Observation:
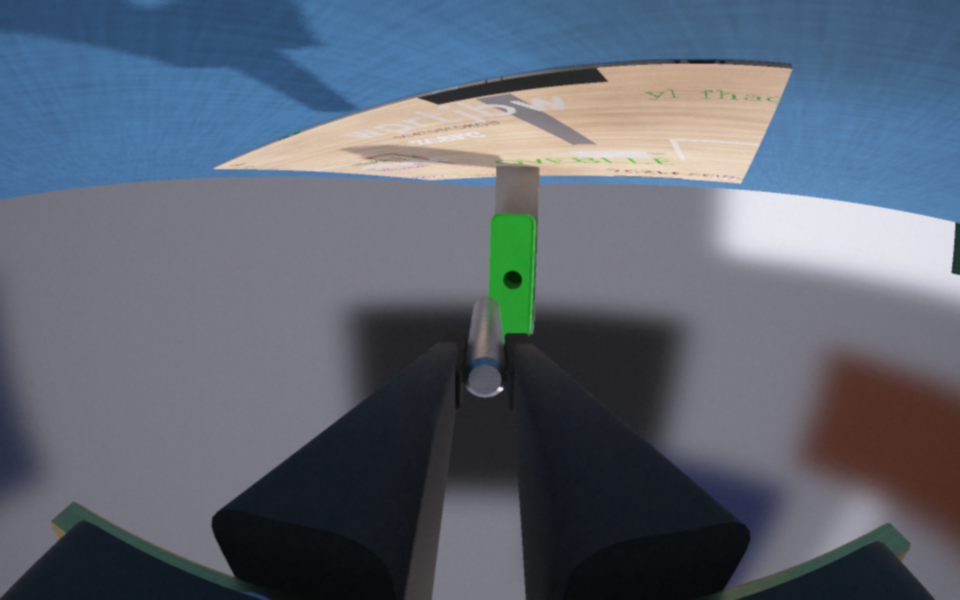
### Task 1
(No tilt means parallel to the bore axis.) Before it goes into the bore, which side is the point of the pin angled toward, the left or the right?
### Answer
It's angled toward the left.

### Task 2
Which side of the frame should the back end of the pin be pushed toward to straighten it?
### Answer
Left

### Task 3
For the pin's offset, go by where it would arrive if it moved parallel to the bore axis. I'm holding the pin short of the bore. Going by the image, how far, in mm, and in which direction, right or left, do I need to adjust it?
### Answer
3.6 mm, right

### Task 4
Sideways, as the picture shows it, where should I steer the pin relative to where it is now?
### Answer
Further right
